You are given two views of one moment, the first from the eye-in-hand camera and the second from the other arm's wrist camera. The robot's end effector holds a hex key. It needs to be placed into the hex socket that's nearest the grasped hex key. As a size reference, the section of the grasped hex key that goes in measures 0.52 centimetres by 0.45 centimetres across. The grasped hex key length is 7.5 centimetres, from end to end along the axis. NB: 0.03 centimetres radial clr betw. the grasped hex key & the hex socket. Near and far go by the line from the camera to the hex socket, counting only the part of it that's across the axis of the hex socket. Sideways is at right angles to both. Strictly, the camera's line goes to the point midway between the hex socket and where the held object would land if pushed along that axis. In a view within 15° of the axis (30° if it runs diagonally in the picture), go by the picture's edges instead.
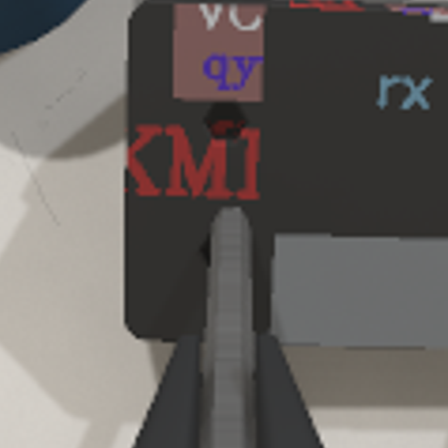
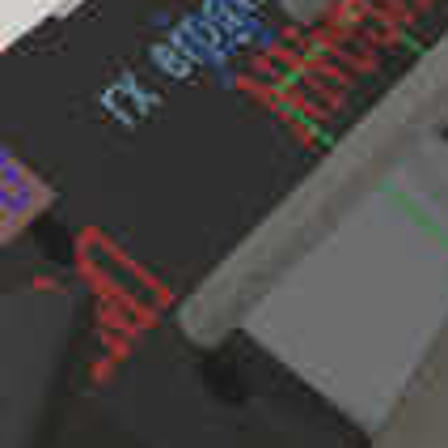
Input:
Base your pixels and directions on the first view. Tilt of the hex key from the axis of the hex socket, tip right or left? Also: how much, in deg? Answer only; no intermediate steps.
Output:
0°
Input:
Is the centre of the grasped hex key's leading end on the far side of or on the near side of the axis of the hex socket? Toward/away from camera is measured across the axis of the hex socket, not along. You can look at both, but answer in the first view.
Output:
Near side
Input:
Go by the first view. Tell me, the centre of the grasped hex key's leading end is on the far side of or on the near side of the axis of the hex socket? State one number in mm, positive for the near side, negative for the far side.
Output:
5.1
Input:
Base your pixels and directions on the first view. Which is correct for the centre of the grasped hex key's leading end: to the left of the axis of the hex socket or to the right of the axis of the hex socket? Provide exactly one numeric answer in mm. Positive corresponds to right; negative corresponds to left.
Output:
1.4
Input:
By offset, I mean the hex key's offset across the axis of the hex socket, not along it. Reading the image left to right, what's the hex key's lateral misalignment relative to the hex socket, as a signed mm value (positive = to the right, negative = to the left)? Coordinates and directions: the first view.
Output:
+1.4 mm
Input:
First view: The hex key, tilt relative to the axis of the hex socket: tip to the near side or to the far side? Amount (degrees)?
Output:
Near side, 4°
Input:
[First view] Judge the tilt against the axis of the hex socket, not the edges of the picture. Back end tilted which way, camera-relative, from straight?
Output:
Away from the camera.
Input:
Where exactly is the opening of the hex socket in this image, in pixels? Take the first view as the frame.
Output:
(221, 253)
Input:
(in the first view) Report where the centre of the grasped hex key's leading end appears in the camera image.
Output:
(230, 222)
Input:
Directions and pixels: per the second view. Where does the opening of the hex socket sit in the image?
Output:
(228, 380)
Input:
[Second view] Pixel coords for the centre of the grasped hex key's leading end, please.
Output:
(196, 327)
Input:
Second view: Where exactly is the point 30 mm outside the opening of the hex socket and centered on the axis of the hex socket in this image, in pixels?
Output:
(422, 155)
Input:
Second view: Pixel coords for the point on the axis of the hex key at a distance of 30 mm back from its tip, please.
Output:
(405, 116)
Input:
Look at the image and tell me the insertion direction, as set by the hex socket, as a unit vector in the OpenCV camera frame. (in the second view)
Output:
[-0.58, 0.67, 0.46]
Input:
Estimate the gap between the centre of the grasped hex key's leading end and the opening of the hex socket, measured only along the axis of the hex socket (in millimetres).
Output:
1.2 mm
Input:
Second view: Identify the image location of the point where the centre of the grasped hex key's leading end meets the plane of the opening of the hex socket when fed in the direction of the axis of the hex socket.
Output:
(189, 336)
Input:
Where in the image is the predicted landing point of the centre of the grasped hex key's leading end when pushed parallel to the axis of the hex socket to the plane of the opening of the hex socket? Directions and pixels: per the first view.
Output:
(230, 220)
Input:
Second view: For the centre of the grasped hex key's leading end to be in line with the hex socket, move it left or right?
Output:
Right
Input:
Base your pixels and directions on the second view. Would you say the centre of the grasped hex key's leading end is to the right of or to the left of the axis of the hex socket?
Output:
Left
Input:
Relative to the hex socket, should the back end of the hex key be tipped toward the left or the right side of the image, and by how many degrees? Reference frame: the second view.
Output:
Toward the left side, 4 degrees
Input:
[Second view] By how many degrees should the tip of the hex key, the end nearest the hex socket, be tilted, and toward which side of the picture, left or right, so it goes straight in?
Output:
4° to the right
